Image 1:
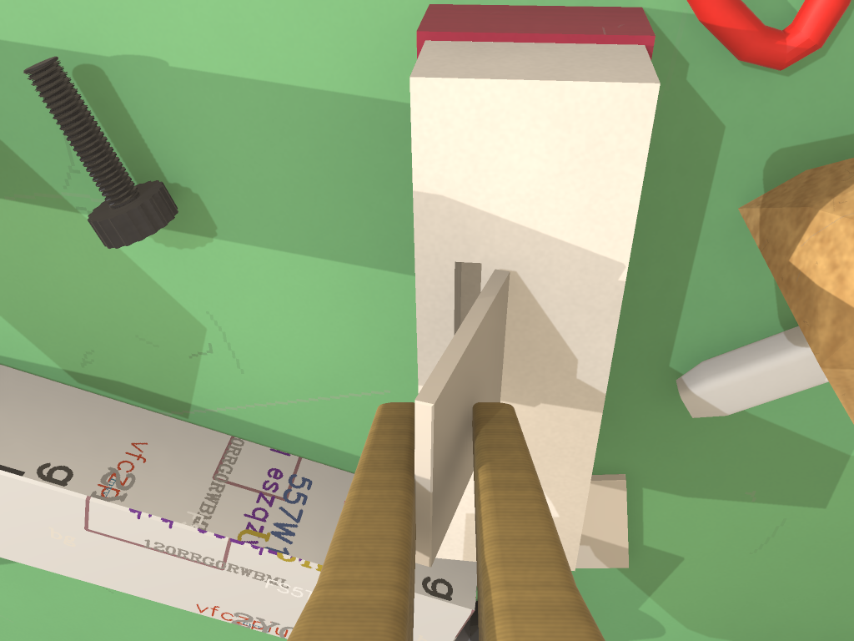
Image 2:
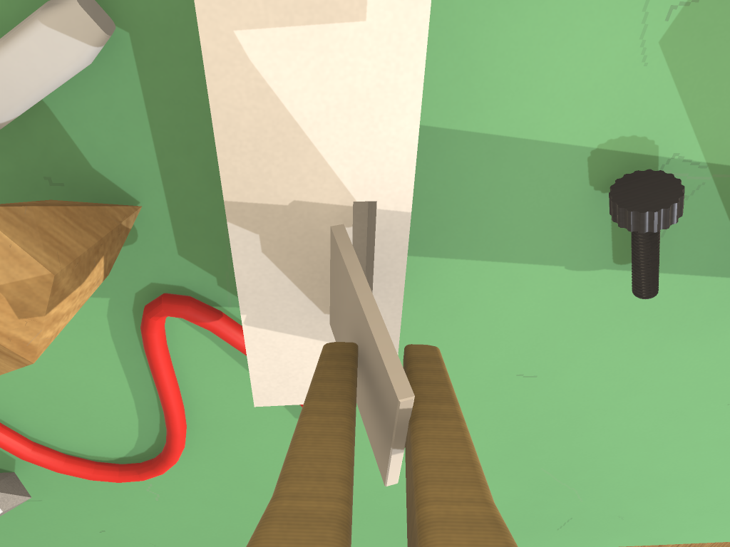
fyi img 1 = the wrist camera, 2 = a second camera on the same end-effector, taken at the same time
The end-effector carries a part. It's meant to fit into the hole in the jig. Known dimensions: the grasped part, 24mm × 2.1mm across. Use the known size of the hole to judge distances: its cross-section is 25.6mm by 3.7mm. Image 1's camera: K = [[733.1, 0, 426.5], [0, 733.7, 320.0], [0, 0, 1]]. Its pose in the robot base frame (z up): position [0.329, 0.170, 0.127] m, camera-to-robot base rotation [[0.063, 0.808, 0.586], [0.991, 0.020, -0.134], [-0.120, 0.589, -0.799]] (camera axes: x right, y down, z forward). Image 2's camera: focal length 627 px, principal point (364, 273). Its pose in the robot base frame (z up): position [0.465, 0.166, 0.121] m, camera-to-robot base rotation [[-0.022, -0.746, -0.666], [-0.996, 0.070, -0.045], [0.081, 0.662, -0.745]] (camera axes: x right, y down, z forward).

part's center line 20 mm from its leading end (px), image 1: (456, 425)
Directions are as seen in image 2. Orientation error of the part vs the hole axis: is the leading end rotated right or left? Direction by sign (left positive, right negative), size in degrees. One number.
12
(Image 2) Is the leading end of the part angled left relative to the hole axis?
yes
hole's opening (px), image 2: (362, 263)
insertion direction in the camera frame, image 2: [-0.08, -0.66, 0.74]
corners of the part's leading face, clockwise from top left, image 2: (330, 225), (343, 223), (340, 320), (329, 323)
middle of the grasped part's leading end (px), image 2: (335, 277)
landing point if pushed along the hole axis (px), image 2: (335, 267)
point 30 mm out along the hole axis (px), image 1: (446, 491)
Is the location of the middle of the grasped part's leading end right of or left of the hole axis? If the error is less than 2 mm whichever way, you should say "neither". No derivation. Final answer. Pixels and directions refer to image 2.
left
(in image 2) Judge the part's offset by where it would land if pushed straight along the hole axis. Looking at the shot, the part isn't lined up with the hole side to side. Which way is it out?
Left
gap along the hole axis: 2 mm
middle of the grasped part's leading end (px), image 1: (497, 343)
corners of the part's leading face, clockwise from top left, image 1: (495, 268), (510, 270), (499, 411), (486, 408)
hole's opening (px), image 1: (466, 335)
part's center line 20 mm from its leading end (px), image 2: (371, 374)
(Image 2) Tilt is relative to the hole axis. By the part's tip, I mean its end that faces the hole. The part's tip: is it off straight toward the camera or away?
Toward, by 7°.
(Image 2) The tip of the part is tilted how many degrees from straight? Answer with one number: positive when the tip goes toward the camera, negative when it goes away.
+7°
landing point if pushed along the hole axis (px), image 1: (498, 333)
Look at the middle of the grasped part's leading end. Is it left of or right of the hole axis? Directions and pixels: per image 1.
right
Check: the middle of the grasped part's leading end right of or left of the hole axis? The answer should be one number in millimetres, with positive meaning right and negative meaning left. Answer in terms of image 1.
5
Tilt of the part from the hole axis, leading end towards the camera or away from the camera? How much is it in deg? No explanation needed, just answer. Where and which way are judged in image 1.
5 degrees away
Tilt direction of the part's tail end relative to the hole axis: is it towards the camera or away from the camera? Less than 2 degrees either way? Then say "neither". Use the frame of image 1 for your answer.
towards
